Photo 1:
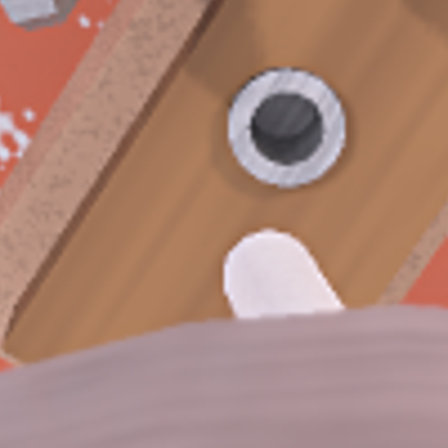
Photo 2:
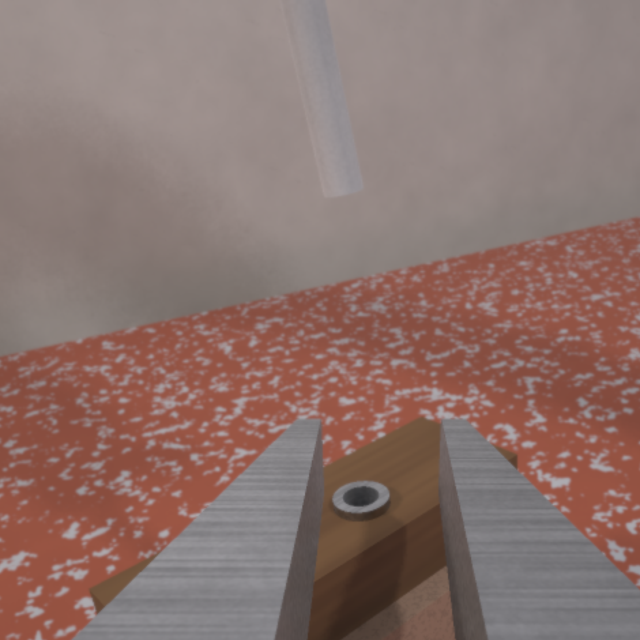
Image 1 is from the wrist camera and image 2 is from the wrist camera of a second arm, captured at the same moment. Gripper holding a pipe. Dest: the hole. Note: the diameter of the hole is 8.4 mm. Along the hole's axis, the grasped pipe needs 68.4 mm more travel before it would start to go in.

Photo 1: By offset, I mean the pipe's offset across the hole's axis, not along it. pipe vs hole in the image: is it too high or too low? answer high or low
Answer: high
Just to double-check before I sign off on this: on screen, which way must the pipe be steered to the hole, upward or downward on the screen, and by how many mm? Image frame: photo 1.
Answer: Downward, 1.1 mm
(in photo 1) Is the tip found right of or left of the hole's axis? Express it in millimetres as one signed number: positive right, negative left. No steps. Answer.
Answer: -3.7
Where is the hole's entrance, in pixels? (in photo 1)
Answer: (287, 128)
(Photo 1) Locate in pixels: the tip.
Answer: (268, 276)
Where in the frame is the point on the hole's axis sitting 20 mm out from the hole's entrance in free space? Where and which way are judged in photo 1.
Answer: (293, 165)
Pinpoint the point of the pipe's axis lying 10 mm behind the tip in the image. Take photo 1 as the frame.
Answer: (286, 309)
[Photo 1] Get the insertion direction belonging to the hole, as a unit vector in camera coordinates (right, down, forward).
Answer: [-0.08, -0.33, 0.94]
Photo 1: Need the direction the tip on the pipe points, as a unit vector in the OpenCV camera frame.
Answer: [-0.20, -0.33, 0.92]
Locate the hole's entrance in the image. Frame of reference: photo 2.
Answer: (361, 496)
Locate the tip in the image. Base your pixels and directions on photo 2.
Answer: (343, 192)
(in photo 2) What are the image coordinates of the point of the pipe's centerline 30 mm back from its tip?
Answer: (305, 14)
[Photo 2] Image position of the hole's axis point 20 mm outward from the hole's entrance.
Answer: (352, 419)
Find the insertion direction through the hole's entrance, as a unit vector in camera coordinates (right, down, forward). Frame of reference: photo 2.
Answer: [0.08, 0.89, 0.44]
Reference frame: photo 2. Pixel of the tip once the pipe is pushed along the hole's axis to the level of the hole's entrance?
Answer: (375, 499)
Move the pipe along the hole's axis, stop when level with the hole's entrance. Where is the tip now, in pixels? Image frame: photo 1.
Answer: (253, 119)
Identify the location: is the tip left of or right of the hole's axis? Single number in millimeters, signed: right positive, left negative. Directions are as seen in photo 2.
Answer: 3.3
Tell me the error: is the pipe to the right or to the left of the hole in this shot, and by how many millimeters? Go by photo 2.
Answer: To the right, 3.3 millimeters
